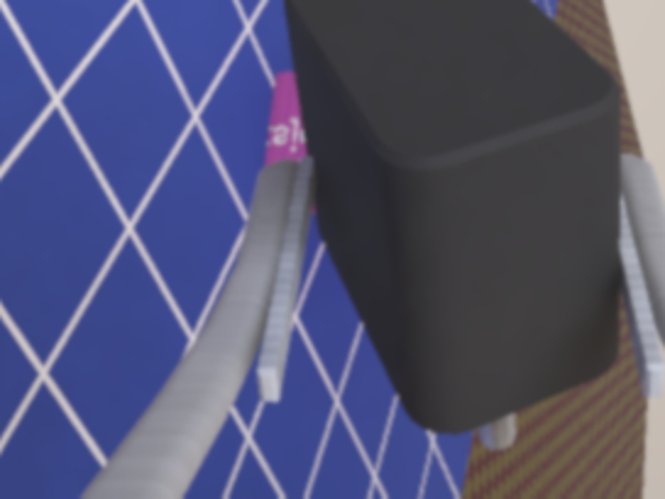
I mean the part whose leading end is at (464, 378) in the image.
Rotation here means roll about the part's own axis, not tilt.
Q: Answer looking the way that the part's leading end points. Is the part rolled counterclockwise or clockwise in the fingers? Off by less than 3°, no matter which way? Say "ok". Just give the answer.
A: Counterclockwise
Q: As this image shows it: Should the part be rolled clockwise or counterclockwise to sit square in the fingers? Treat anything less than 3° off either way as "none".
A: Clockwise
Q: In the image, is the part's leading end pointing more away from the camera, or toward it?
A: Away
